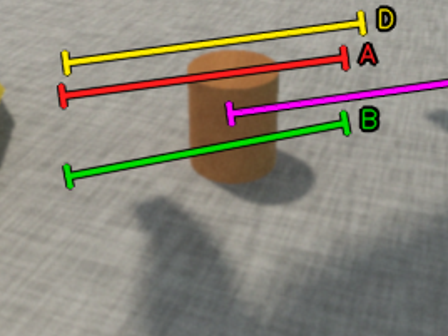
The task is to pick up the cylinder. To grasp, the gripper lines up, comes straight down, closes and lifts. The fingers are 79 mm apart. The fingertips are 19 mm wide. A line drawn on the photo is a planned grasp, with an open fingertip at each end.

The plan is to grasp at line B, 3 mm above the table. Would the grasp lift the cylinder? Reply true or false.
true
